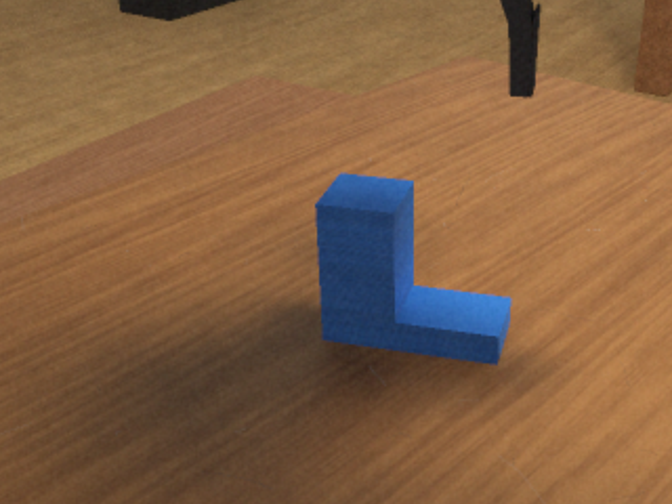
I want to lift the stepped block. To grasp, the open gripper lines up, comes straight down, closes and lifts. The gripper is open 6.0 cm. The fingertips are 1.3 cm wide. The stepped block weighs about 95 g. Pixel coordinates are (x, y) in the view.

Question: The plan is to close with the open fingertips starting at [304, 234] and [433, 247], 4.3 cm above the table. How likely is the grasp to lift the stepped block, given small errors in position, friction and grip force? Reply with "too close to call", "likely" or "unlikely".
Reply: likely
